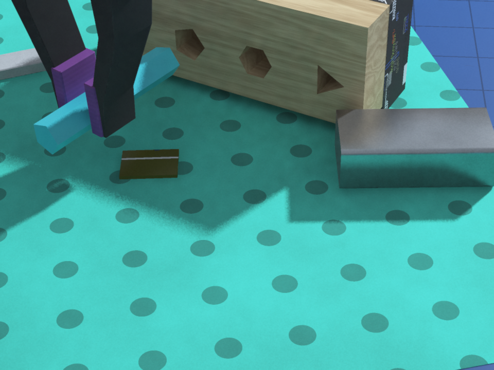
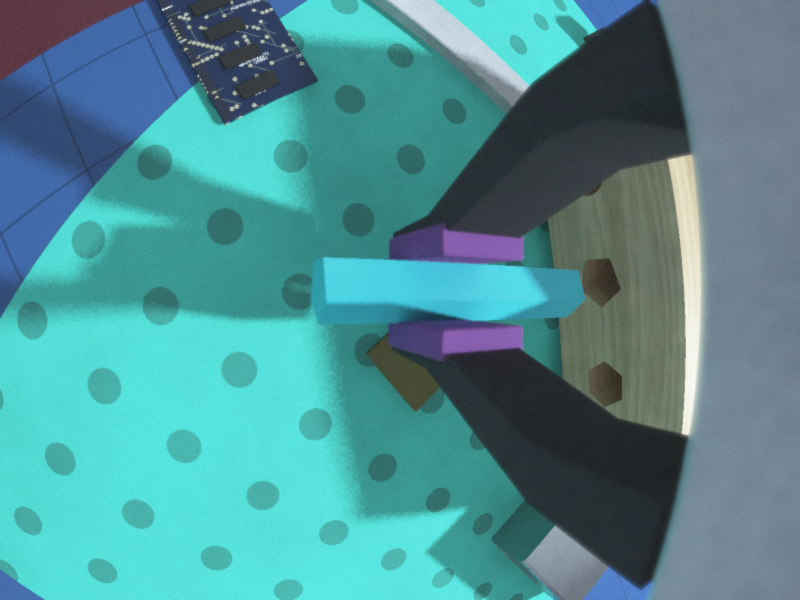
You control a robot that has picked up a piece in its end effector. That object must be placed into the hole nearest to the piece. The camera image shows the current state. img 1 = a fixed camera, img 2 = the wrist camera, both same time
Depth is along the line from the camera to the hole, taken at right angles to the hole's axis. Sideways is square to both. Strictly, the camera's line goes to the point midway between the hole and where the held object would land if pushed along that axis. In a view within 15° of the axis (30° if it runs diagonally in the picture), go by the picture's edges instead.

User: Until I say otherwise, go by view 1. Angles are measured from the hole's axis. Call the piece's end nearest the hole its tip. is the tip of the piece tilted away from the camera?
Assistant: no
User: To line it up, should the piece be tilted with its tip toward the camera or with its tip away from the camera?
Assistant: Tilt it 8° with its tip away from the camera.
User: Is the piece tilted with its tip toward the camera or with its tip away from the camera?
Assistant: It's tilted 8° with its tip toward the camera.
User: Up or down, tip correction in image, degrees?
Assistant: Up 5°
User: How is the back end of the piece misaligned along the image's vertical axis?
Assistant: Tilted up
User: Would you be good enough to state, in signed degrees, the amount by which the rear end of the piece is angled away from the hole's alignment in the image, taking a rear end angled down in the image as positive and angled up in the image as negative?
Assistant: -5°
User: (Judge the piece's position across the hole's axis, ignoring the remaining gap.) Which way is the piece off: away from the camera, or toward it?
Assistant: toward
